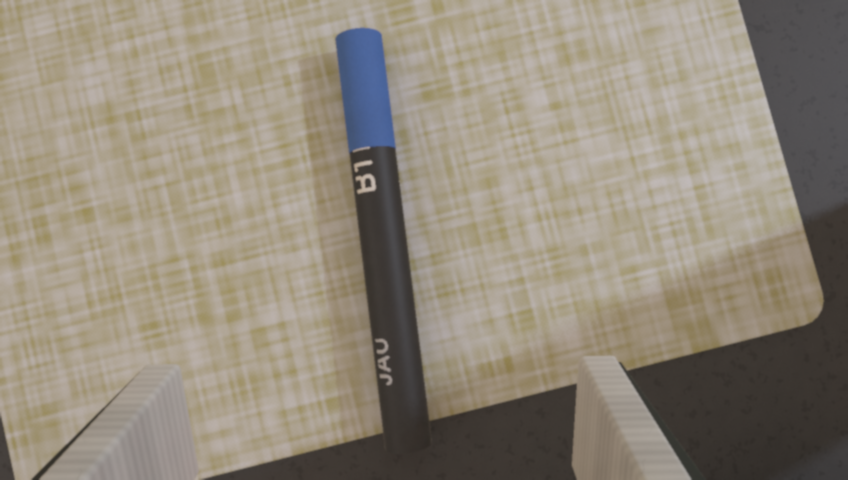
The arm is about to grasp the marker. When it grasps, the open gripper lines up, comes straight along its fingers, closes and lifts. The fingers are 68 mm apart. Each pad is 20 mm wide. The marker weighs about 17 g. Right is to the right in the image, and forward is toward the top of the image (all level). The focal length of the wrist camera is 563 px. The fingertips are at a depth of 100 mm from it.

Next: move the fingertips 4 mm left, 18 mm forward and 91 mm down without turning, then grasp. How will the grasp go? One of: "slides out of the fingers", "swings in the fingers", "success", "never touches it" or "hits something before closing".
success

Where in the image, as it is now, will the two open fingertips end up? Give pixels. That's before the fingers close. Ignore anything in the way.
(294, 290) and (494, 286)
